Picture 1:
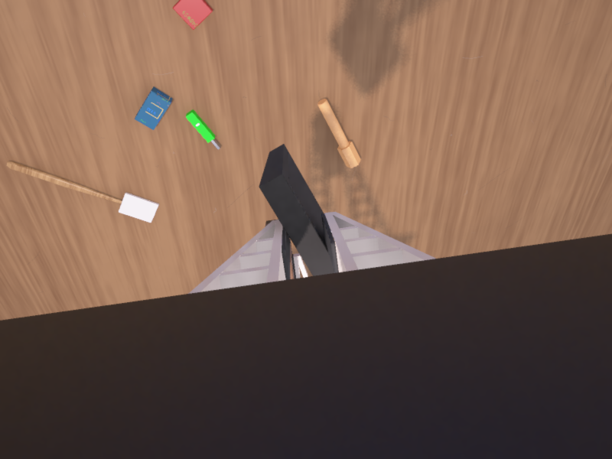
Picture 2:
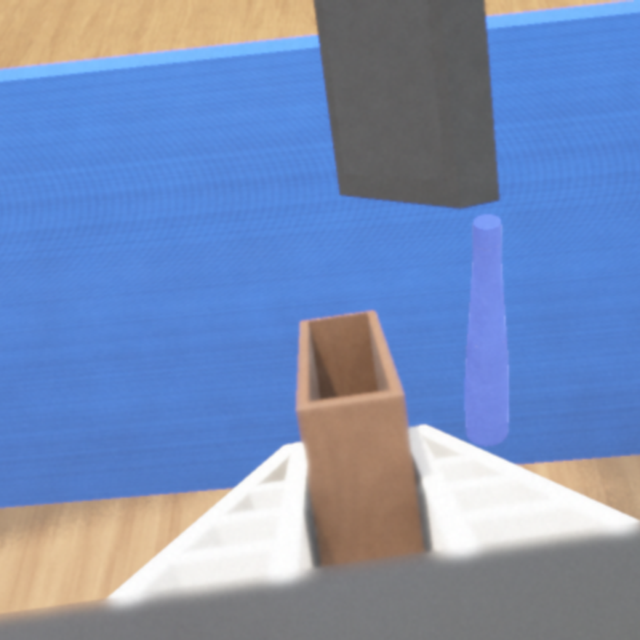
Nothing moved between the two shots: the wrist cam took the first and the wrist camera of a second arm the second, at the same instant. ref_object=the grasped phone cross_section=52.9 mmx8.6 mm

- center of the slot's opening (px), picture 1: (281, 282)
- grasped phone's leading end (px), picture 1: (302, 191)
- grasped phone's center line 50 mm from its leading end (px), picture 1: (305, 214)
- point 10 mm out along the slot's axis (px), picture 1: (281, 289)
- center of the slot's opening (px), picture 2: (342, 350)
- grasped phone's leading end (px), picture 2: (411, 198)
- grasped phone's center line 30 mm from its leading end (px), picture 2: (394, 40)
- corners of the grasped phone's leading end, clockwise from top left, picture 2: (339, 195), (373, 189), (500, 201), (460, 209)
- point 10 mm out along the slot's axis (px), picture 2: (333, 287)
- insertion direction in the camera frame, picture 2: [0.14, 0.93, 0.35]
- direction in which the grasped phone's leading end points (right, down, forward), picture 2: [0.13, 0.91, 0.38]
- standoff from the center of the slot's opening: 17 mm
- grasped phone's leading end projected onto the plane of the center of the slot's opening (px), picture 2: (420, 279)
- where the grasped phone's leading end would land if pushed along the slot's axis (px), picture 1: (301, 186)
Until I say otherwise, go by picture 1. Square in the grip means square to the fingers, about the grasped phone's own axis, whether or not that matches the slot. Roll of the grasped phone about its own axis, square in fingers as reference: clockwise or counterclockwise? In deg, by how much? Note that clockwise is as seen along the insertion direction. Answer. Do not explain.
counterclockwise, 22°
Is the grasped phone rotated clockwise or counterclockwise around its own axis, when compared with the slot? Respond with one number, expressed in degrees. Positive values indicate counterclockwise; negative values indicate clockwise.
+23
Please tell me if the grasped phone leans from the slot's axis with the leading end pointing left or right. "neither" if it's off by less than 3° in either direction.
neither
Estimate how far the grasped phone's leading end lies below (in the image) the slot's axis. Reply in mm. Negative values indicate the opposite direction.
-57
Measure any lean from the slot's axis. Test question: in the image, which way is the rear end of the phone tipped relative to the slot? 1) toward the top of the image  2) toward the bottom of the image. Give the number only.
2
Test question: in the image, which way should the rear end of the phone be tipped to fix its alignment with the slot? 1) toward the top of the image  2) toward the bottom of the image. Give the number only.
1
